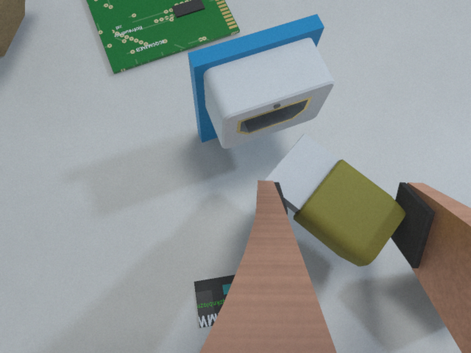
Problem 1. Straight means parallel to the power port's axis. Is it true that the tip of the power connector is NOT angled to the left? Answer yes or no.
no

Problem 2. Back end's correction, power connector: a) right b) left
b

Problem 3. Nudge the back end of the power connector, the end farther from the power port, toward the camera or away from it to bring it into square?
Toward the camera

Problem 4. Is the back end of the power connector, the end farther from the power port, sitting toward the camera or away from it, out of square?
Away from it

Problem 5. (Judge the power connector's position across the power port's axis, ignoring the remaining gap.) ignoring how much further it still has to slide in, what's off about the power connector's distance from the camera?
it's too far

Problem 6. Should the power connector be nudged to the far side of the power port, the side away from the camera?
No

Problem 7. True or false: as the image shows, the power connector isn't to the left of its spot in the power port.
False
